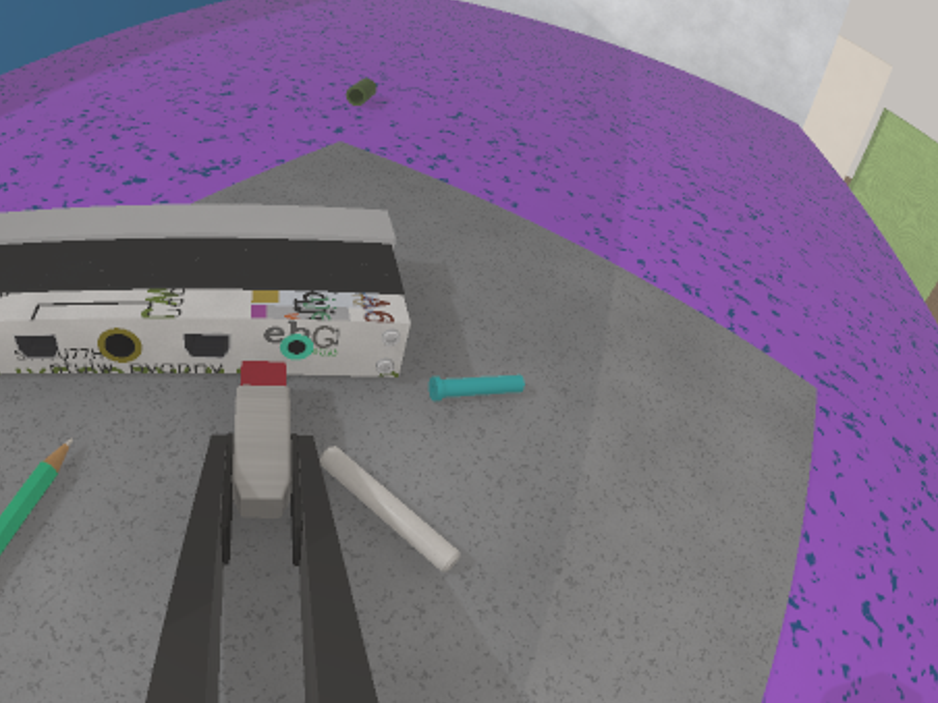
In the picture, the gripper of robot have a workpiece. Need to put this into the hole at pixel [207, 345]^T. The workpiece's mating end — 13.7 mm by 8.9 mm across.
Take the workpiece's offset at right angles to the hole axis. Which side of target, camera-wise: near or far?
Far.
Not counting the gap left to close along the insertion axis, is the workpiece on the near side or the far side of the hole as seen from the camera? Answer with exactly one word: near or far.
far
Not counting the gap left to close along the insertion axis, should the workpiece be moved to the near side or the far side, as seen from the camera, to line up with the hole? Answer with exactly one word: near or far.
near
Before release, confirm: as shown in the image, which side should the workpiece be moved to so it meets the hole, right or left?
Left
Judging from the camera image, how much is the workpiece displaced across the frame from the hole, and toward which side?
18.4 mm toward the right
